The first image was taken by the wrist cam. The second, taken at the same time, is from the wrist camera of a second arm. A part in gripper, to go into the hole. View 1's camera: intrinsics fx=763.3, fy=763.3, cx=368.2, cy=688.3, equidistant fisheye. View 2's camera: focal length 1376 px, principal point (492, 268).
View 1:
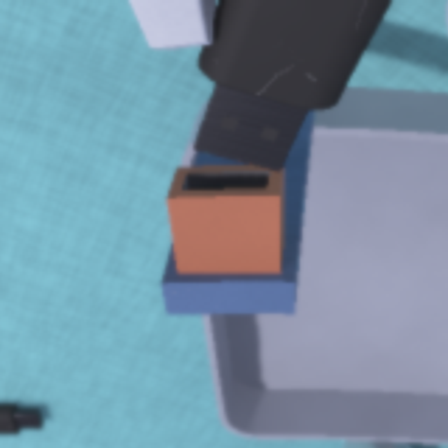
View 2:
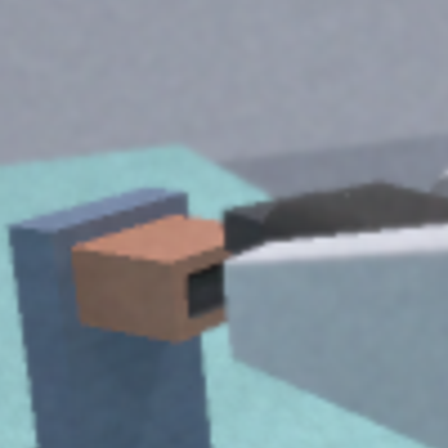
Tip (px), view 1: (238, 153)
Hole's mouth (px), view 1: (226, 180)
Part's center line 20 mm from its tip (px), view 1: (290, 29)
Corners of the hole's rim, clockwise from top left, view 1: (186, 172), (270, 170), (267, 189), (180, 191)
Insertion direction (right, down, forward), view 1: [-0.07, 0.32, 0.94]
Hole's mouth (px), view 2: (226, 283)
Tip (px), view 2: (272, 220)
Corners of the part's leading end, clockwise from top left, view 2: (219, 209), (320, 189), (323, 230), (223, 251)
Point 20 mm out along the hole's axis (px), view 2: (370, 306)
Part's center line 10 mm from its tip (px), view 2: (323, 235)
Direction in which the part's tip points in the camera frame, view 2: [-0.62, -0.18, 0.76]
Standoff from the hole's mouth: 10.5 mm
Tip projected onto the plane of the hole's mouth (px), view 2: (198, 210)
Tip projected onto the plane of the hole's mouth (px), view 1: (241, 213)
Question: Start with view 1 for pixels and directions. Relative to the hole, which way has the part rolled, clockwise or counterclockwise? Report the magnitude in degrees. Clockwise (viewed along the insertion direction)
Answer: 0°
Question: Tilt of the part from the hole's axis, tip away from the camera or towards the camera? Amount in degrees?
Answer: Away, 4°
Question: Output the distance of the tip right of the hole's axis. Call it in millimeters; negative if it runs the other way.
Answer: 1.9
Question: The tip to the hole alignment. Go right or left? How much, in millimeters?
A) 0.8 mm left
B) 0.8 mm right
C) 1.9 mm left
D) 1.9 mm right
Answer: C
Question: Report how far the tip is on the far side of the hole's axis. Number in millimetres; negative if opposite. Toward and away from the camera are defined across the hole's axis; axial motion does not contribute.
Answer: -9.5
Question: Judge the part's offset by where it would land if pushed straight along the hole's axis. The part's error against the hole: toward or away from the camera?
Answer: Toward
